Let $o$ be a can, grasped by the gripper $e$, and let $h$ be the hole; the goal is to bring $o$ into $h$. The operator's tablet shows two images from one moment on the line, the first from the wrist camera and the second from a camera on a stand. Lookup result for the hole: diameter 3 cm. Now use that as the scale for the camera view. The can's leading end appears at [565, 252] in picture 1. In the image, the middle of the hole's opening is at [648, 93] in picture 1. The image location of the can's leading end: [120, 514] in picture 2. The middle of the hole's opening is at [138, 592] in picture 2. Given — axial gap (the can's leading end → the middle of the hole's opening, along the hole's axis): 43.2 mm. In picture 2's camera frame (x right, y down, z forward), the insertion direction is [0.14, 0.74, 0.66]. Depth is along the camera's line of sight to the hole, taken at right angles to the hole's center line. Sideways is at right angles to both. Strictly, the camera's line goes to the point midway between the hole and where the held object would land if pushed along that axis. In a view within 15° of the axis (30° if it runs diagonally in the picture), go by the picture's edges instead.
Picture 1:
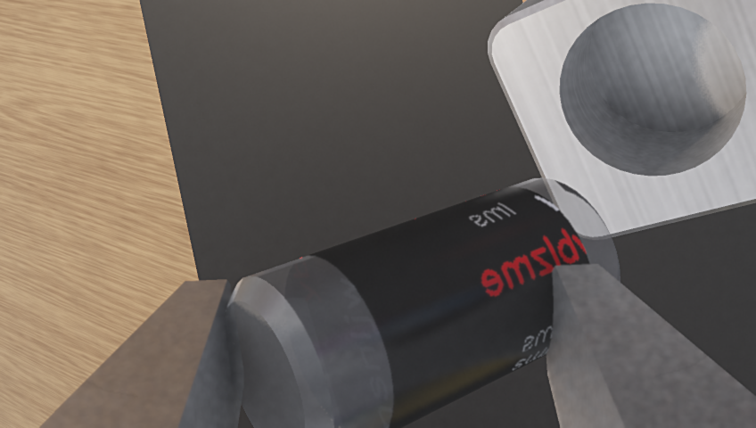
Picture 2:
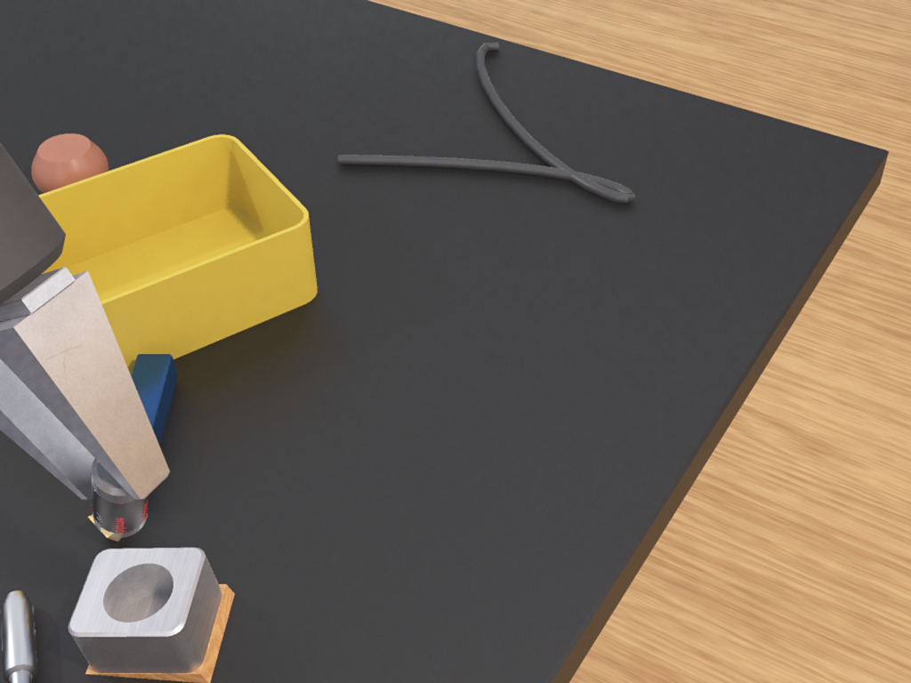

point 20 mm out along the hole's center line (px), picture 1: [623, 136]
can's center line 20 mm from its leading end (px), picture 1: [448, 301]
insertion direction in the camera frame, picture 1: [0.44, -0.43, 0.79]
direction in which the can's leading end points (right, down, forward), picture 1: [0.81, -0.26, 0.53]
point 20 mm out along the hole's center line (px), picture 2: [122, 562]
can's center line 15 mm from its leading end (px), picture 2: [120, 499]
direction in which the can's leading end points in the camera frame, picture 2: [-0.24, 0.50, 0.83]
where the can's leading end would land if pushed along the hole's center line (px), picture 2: [153, 580]
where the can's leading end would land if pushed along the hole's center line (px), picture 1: [632, 133]
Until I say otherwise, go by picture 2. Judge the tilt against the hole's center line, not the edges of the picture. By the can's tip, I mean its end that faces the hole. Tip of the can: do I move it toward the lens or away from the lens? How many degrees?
Toward the lens, 26°
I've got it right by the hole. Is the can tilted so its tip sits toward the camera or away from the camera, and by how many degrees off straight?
Tip away from the camera, 26°
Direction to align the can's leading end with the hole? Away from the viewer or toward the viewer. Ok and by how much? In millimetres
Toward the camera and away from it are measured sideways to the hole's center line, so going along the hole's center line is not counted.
1.6 mm toward
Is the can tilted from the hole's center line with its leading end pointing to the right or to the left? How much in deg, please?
10° left
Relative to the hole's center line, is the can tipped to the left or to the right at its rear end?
right
